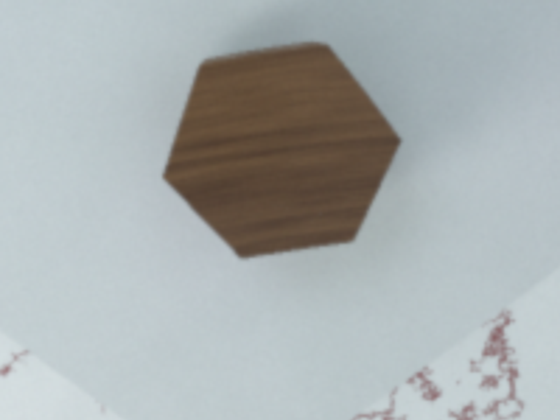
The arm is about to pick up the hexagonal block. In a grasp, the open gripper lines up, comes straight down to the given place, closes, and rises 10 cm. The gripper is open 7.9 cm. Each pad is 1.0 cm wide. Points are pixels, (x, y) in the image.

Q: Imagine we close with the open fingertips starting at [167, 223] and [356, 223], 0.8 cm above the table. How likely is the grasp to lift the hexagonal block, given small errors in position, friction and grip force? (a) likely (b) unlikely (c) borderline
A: c
